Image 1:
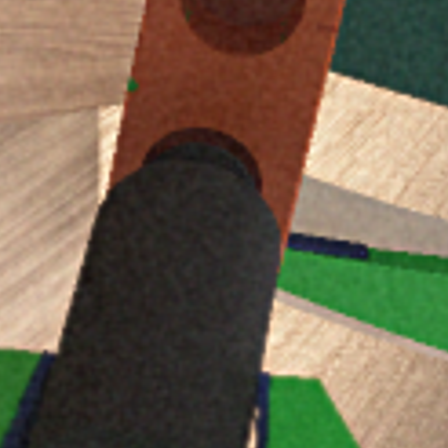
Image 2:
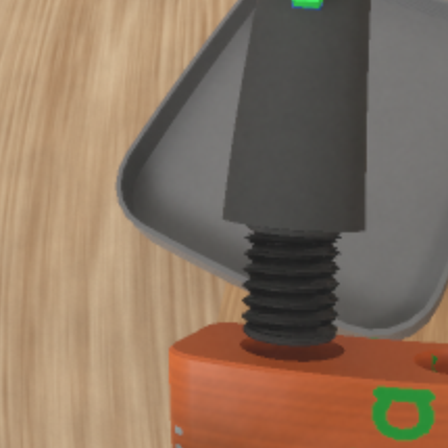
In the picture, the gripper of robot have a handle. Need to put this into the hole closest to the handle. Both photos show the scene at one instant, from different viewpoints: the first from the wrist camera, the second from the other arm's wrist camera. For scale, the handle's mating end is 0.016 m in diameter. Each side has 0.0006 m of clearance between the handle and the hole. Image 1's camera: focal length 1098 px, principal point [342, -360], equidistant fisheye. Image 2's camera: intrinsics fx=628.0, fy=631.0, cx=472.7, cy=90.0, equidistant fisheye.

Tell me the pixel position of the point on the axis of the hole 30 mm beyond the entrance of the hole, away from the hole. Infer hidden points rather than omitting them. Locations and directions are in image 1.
[178, 275]
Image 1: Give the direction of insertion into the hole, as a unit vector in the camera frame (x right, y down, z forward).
[-0.04, 0.12, 0.99]
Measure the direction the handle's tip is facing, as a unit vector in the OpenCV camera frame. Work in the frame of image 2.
[-0.06, 0.99, -0.16]
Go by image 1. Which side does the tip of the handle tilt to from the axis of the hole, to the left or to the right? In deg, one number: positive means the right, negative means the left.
0
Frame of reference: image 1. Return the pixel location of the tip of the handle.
[198, 192]
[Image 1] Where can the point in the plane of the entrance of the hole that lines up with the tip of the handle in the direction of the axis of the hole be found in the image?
[199, 186]
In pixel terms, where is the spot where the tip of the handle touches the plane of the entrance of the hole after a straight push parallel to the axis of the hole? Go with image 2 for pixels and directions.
[288, 346]
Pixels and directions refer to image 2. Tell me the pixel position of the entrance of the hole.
[292, 347]
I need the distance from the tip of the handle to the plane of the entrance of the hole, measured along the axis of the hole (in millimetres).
2.0
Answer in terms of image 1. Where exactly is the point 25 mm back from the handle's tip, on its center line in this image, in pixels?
[181, 268]
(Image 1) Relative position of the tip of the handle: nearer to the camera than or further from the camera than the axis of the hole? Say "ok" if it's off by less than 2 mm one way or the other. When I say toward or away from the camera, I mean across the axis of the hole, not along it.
ok
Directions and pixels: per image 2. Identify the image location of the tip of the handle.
[289, 334]
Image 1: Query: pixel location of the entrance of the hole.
[200, 183]
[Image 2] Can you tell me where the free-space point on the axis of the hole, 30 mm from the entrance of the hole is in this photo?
[301, 163]
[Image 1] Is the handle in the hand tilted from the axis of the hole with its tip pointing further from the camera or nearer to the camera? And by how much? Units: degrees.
0 degrees
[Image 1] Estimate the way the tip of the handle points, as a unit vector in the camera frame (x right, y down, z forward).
[-0.04, 0.12, 0.99]
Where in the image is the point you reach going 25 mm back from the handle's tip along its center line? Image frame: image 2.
[296, 181]
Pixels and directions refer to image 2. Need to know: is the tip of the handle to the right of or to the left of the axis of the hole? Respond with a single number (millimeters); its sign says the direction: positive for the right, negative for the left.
-0.5
